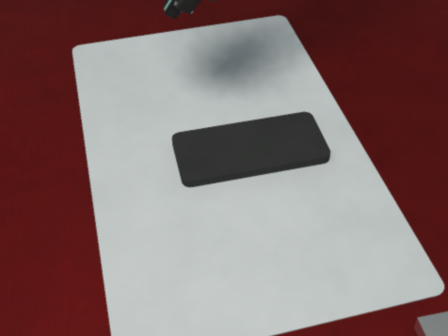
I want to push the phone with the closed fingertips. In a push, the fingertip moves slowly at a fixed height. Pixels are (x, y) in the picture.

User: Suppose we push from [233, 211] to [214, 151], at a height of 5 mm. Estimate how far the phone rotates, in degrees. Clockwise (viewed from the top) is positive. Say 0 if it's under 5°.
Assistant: 33
